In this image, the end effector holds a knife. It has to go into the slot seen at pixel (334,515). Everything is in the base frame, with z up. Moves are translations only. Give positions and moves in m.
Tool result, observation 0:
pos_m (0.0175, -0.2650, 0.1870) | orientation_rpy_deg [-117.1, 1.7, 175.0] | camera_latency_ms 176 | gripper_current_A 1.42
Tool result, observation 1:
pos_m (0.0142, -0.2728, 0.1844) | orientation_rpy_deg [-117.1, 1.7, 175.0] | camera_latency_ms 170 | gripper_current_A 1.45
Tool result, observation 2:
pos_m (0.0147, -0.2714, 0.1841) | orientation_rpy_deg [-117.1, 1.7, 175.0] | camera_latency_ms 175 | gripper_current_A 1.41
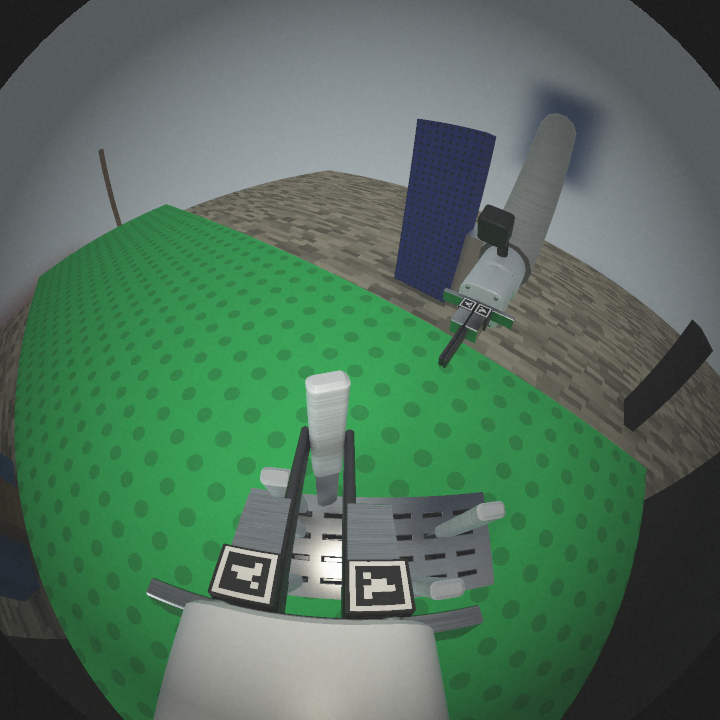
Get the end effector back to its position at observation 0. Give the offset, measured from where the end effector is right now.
(0.0028, 0.0064, 0.0029)
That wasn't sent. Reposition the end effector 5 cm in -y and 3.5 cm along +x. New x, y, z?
(0.0497, -0.3214, 0.1841)
